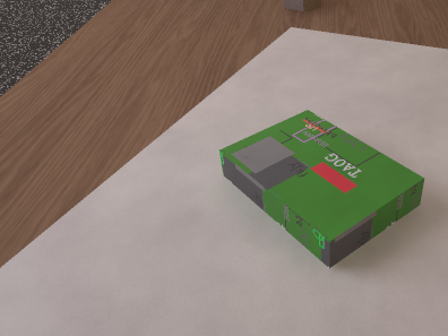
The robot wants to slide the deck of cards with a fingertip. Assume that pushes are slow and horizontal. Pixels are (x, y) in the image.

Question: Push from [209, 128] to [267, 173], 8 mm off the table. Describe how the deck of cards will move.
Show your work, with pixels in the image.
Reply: In the image, it goes mostly right.
The center of mass is at [317, 176].
The push's line passes below the center of mass.
Pushing right, below the center of mass, turns it counterclockwise.
Answer: It slides, and turns counterclockwise by about 20° (seen from above).
